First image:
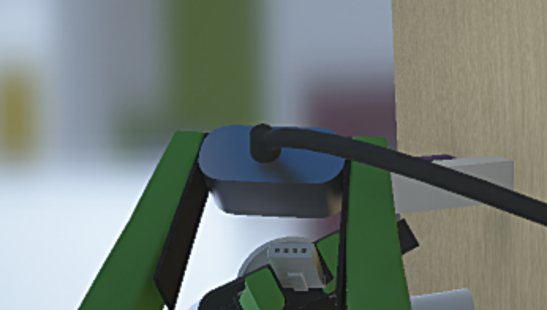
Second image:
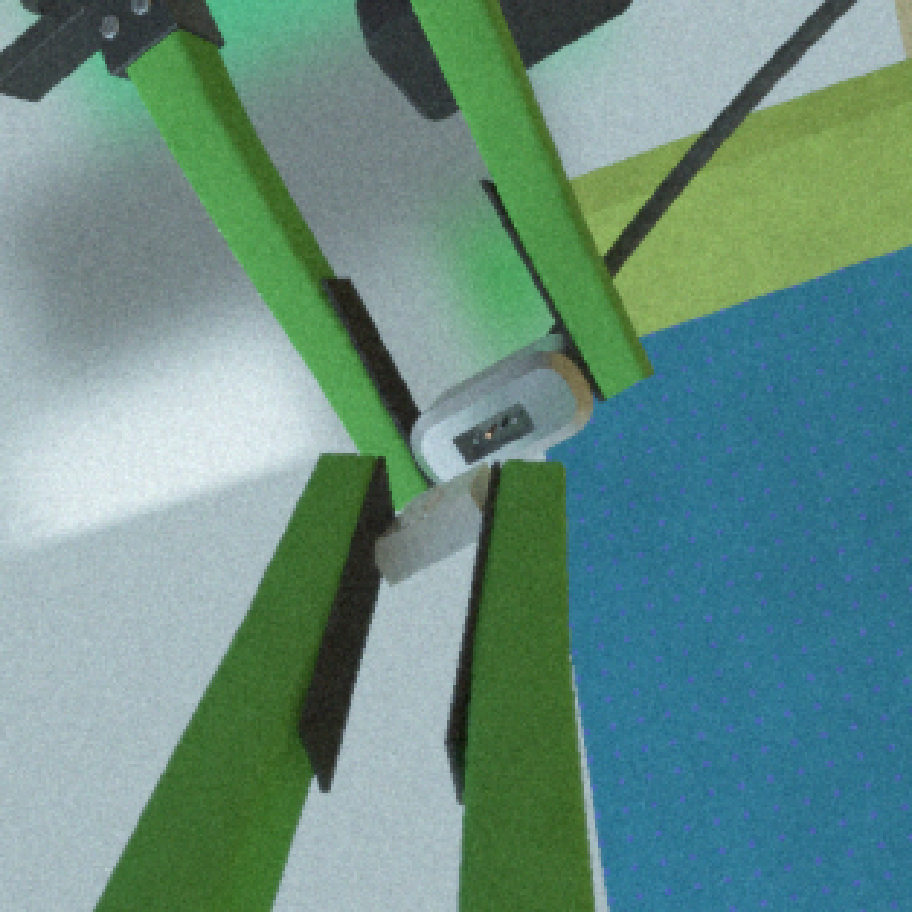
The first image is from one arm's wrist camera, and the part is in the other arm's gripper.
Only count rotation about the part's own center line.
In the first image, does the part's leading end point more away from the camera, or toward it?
toward
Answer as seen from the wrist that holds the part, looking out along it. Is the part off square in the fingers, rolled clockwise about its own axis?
no
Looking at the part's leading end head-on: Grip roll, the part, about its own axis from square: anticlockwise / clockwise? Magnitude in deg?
clockwise, 31°
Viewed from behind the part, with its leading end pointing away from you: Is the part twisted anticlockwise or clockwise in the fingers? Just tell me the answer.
anticlockwise
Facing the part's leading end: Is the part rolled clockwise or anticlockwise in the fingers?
clockwise
